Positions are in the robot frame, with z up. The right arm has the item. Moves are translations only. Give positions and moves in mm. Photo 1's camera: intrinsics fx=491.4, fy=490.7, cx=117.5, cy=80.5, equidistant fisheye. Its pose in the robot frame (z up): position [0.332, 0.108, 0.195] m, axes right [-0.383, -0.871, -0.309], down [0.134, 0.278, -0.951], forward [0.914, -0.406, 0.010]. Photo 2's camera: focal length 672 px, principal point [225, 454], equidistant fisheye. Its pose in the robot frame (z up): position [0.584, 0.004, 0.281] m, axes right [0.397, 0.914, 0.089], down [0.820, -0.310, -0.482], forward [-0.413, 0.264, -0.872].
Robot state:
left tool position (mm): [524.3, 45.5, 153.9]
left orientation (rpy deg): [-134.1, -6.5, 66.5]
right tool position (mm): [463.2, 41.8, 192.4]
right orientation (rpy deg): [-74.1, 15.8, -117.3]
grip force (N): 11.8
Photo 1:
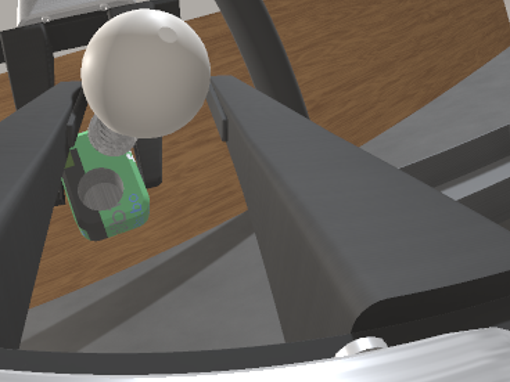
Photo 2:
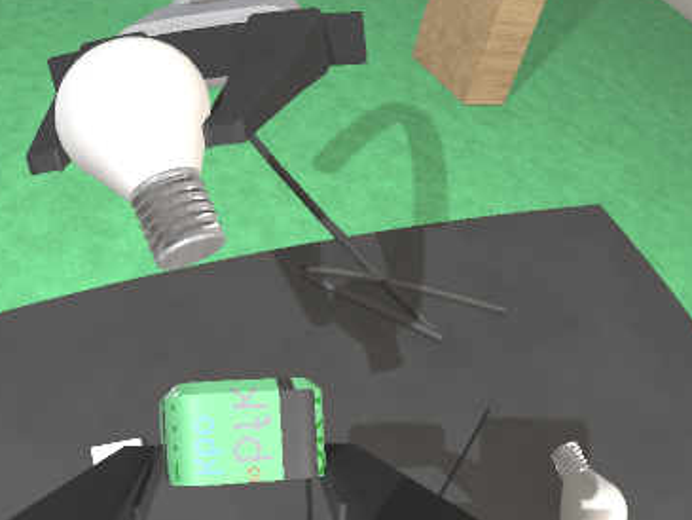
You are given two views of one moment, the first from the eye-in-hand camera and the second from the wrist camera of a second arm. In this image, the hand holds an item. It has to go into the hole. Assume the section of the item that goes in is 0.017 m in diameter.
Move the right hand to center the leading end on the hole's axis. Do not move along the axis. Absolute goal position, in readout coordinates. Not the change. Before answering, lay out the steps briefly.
Now at [463.2, 41.8, 192.4]
Move by [-0.7, 9.2, -5.5]
x: 463.2 - 0.7 = 462.5
y: 41.8 + 9.2 = 51.0
z: 192.4 - 5.5 = 186.9
Answer: [462.5, 51.0, 186.9]
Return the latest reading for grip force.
11.8 N
